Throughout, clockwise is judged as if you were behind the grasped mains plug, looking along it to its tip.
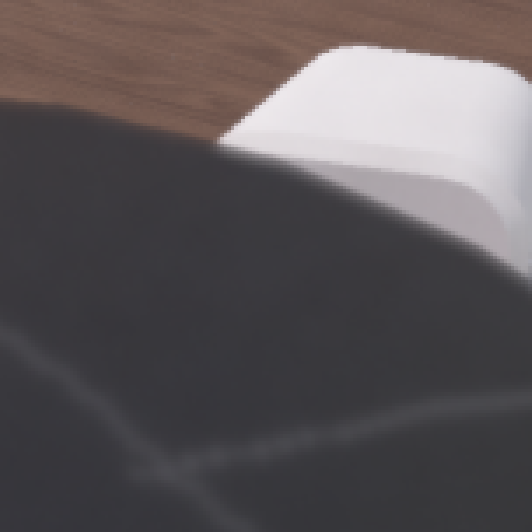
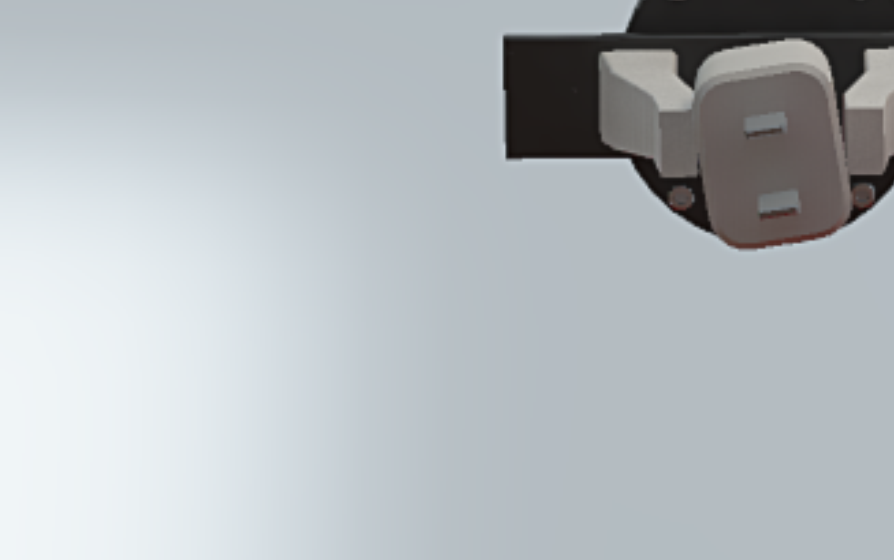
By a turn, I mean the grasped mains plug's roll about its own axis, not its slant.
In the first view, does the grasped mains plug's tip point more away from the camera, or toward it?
Away
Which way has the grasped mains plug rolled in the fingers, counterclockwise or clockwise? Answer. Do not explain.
Clockwise
